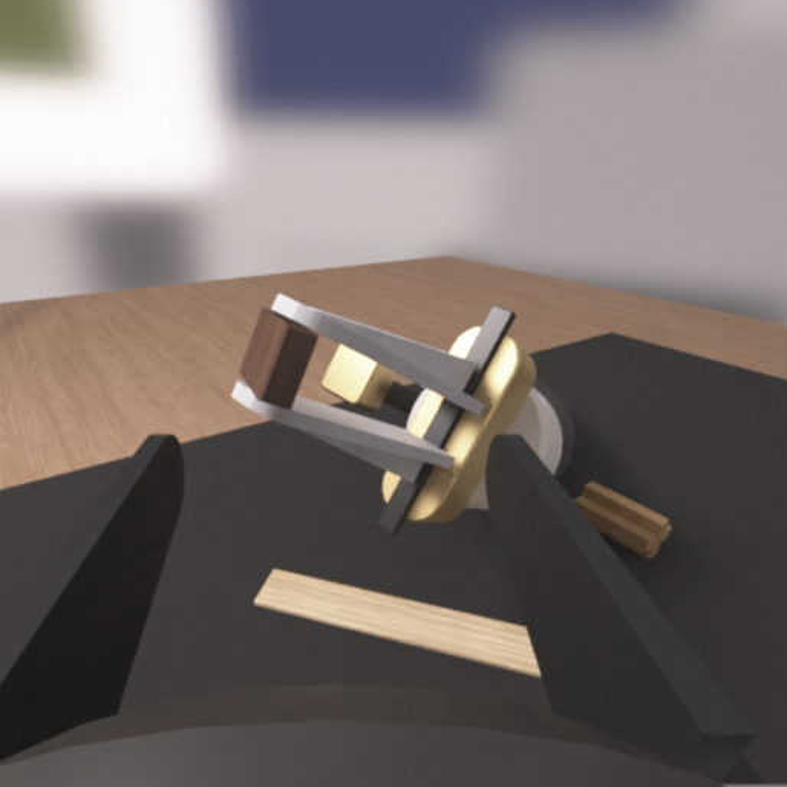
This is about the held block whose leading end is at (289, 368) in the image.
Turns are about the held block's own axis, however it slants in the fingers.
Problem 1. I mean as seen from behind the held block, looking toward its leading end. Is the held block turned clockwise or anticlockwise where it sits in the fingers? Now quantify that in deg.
6 degrees clockwise

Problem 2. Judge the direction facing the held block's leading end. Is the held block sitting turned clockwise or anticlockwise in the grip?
anticlockwise

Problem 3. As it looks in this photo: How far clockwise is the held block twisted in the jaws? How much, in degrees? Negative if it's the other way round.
-6

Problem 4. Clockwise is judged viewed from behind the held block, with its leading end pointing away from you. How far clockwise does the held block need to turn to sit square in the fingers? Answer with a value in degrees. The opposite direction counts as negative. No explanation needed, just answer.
-6
